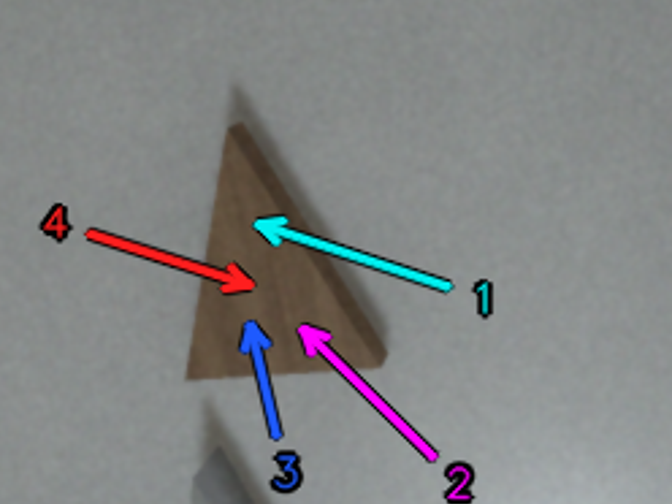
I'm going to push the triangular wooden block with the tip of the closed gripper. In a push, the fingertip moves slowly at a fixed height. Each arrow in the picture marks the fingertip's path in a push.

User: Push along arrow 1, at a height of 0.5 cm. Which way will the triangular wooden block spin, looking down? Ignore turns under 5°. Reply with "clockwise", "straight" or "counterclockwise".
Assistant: counterclockwise
